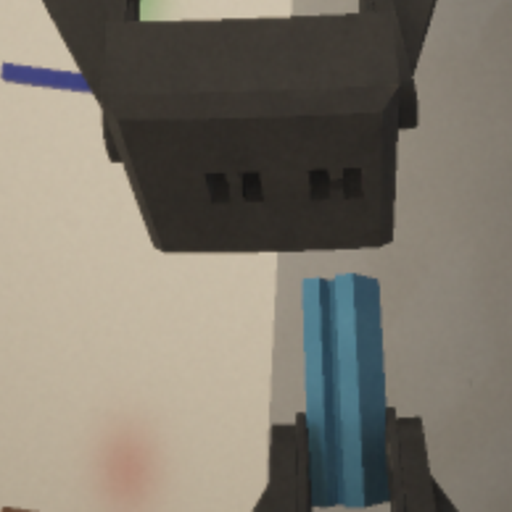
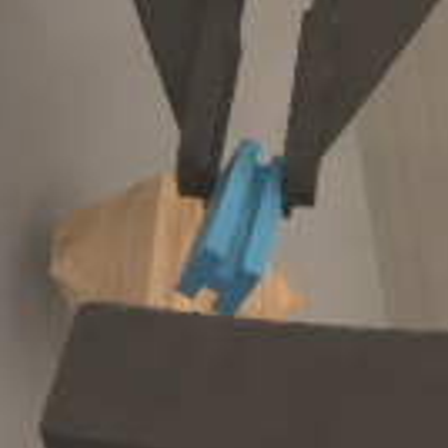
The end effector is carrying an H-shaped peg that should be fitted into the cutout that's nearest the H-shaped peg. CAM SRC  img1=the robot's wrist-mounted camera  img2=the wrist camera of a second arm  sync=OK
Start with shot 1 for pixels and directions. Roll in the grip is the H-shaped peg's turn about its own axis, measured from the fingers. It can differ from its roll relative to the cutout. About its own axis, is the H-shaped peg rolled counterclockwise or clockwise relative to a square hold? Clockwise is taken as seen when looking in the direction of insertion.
Counterclockwise

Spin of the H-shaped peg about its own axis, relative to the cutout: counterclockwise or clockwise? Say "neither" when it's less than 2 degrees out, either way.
Counterclockwise

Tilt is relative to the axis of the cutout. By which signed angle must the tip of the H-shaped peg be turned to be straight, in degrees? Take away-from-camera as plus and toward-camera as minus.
+19°

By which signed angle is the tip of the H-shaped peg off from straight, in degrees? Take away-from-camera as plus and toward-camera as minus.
-19°
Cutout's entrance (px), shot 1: (336, 184)
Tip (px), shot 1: (341, 279)
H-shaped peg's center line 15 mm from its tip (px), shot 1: (346, 393)
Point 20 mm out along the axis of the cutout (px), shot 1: (343, 311)
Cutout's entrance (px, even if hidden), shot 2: (192, 398)
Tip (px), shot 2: (217, 284)
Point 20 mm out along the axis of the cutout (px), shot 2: (223, 252)
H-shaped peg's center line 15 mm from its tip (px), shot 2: (238, 220)
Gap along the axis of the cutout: 15.3 mm
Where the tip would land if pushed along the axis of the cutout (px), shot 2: (193, 398)
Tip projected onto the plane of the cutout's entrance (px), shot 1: (336, 184)

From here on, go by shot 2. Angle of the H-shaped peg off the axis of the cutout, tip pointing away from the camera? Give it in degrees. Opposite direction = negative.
-19

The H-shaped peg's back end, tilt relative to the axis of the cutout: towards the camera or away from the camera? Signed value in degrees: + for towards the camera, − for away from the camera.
-19
